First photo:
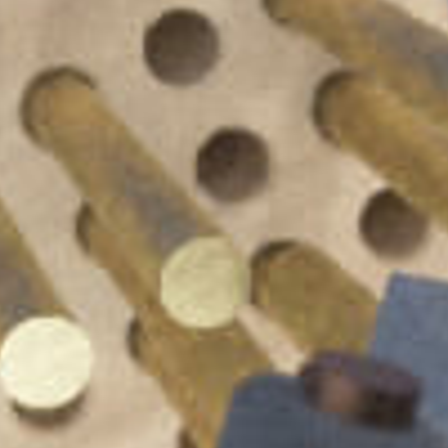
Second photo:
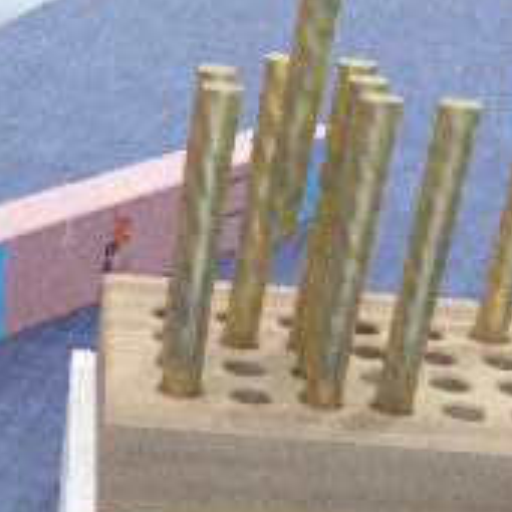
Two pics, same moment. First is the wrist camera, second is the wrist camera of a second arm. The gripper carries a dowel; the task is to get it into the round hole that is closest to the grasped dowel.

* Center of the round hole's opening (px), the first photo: (234, 167)
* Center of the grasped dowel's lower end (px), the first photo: (301, 282)
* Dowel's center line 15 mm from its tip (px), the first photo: (358, 338)
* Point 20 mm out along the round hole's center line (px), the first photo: (306, 237)
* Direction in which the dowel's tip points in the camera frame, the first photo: [0.00, -0.28, 0.96]
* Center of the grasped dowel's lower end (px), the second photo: (277, 231)
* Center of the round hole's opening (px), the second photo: (244, 367)
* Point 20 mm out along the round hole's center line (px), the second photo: (264, 246)
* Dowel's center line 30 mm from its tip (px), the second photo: (314, 31)
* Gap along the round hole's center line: 22 mm
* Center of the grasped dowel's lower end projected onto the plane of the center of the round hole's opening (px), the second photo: (255, 362)
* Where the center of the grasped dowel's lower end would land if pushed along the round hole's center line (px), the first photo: (225, 202)

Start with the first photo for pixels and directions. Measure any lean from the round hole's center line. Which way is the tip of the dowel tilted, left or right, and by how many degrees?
Right, 2 degrees

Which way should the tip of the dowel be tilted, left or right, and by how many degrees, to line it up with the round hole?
Left, 2 degrees

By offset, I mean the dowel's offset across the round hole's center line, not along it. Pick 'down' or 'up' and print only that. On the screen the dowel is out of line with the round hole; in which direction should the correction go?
up

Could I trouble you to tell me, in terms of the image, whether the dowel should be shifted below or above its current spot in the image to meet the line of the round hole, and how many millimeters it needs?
Above, 3 mm

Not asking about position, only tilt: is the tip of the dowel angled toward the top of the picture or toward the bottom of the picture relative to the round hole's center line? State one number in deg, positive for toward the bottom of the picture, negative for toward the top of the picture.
4
